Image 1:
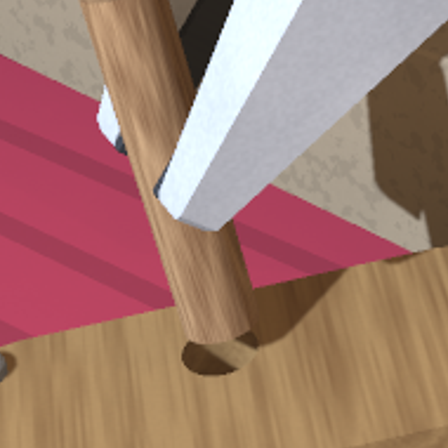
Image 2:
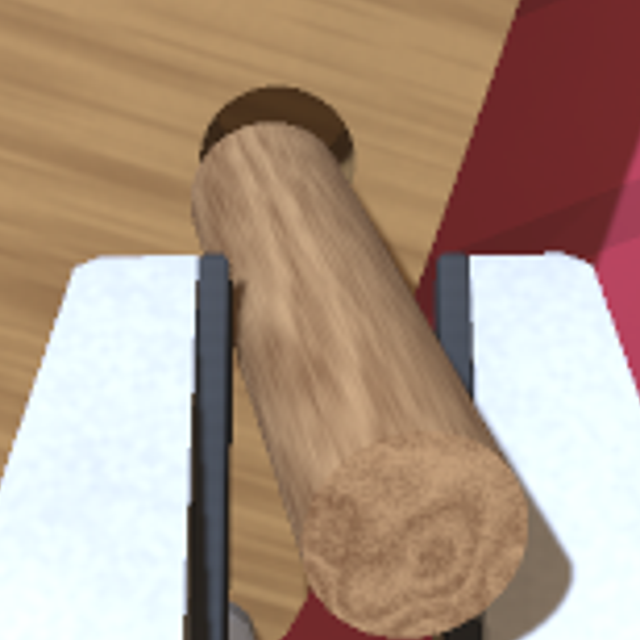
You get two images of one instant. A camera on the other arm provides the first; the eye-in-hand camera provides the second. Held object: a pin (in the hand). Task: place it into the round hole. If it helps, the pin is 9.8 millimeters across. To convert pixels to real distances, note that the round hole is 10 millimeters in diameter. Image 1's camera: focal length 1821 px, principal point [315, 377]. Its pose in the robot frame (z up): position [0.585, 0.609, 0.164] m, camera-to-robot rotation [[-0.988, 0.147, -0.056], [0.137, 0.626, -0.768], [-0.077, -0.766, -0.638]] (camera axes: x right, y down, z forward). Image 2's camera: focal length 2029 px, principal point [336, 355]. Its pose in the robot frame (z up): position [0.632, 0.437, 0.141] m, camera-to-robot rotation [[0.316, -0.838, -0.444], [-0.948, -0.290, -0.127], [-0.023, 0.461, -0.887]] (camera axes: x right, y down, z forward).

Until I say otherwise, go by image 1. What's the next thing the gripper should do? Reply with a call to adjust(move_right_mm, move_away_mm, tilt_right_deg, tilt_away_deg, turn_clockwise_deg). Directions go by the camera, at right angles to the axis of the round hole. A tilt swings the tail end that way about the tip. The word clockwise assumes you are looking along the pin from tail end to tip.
adjust(-1.1, 0.2, 2, -9, 0)
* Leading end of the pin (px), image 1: [222, 322]
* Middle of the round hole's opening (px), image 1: [220, 350]
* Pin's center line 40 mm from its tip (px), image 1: [132, 27]
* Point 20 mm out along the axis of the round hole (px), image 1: [187, 223]
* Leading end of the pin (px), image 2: [268, 198]
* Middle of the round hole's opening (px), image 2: [277, 162]
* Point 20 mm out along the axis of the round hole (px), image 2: [269, 272]
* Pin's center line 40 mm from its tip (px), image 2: [392, 483]
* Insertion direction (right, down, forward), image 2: [0.00, -0.39, 0.92]
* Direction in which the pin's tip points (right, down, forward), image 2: [-0.17, -0.38, 0.91]
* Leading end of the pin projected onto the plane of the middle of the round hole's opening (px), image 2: [270, 177]
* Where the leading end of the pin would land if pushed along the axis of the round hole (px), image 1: [228, 349]

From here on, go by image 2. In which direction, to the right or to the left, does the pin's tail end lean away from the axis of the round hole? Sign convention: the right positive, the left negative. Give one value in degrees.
+10

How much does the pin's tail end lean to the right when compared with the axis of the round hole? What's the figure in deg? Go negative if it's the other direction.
+10
